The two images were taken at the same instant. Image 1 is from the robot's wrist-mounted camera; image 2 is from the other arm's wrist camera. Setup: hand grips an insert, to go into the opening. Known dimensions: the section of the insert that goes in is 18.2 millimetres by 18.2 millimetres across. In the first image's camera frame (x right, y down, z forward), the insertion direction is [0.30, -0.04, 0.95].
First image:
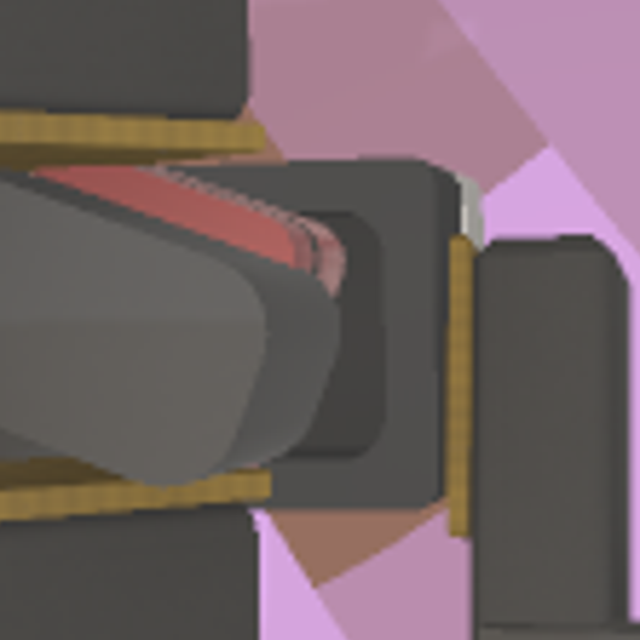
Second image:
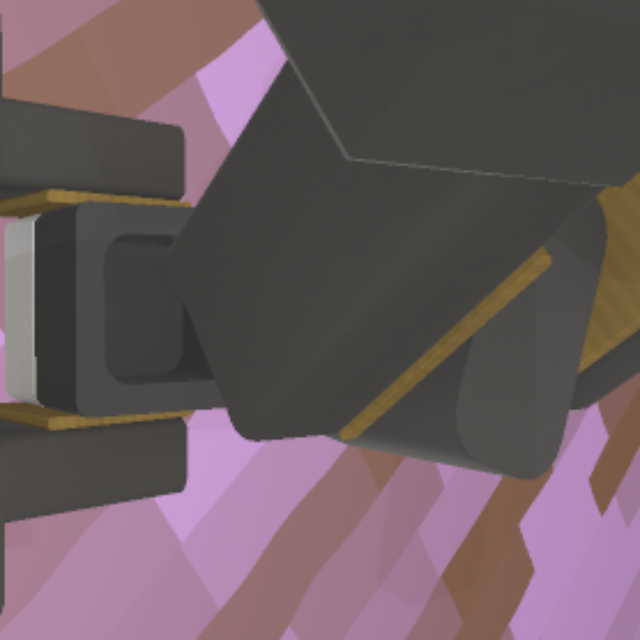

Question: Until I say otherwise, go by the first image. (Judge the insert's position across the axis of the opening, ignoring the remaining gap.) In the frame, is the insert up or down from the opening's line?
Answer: It's up from the line in the frame.
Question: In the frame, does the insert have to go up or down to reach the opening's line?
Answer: It has to go down in the frame.
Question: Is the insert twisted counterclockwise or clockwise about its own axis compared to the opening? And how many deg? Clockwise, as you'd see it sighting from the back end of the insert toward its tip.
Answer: 21° clockwise
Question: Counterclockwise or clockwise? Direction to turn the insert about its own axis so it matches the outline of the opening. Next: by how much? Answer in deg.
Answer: 21° counterclockwise
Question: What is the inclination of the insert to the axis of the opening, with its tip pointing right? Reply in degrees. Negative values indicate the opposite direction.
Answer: 0
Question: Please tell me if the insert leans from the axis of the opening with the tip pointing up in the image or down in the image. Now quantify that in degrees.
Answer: 0°
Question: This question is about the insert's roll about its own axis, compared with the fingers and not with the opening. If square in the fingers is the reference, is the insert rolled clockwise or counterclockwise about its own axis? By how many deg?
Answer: 21° clockwise
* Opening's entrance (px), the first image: [261, 337]
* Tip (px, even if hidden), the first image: [196, 314]
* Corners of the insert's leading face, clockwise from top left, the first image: [127, 161], [350, 241], [267, 470], [50, 385]
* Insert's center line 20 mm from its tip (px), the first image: [111, 316]
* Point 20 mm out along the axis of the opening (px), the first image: [195, 341]
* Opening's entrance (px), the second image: [170, 308]
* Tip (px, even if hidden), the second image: [283, 316]
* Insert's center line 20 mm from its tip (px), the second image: [412, 317]
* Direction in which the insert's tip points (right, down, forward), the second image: [-0.49, 0.01, 0.87]
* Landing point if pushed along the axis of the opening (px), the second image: [182, 315]
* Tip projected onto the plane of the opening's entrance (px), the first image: [271, 313]
